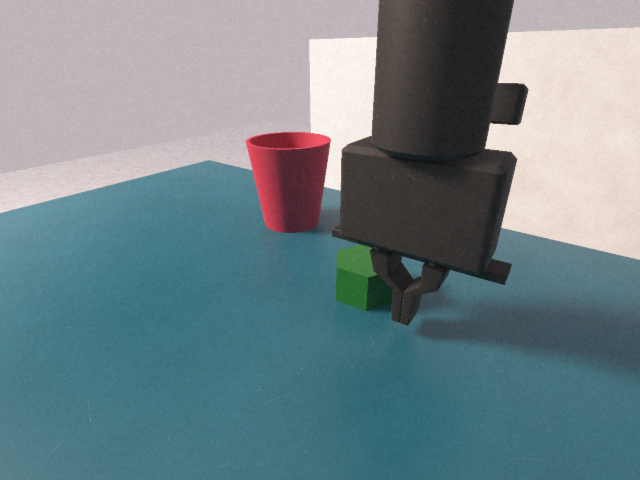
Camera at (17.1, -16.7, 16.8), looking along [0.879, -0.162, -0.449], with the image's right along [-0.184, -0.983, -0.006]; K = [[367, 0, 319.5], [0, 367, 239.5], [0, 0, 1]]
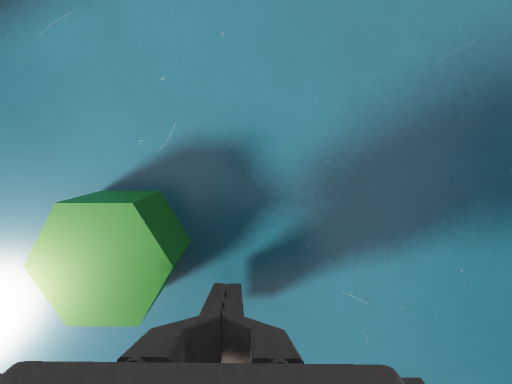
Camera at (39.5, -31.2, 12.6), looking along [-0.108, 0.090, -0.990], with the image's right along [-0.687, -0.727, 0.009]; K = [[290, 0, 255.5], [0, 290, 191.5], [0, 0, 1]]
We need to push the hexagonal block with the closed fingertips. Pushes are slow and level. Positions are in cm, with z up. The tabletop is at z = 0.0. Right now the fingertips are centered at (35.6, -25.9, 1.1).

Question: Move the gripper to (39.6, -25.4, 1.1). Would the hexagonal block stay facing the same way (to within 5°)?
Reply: No
